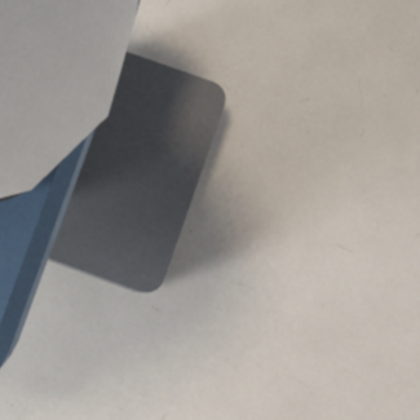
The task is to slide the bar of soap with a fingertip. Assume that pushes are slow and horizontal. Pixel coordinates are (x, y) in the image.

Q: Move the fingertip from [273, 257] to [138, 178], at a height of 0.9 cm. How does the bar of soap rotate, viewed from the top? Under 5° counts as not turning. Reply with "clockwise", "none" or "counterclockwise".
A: none
